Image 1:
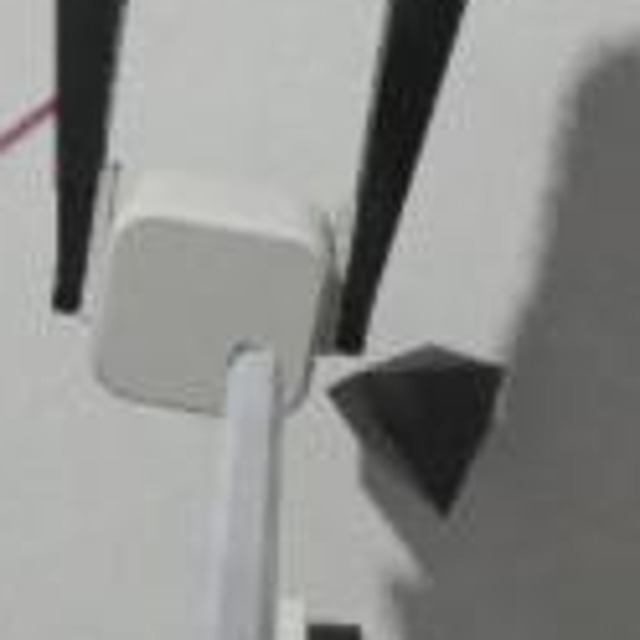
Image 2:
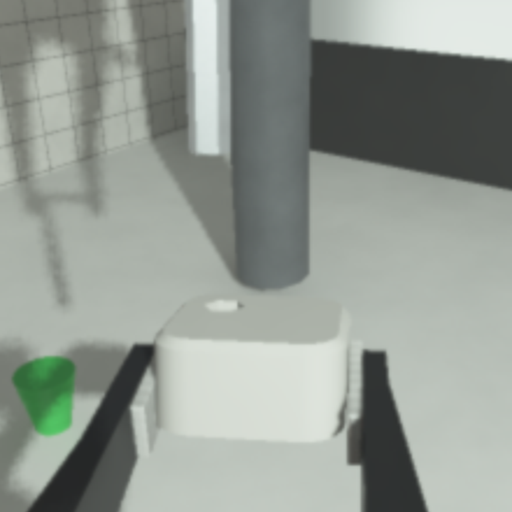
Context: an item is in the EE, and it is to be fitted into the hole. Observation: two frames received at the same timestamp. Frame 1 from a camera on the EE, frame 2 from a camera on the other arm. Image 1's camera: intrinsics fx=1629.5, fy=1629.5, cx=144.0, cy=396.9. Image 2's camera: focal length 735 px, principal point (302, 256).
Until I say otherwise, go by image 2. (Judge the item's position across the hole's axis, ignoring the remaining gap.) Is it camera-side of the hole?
Yes.
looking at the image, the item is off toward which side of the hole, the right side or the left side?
the left side
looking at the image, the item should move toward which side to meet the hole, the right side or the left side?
the right side
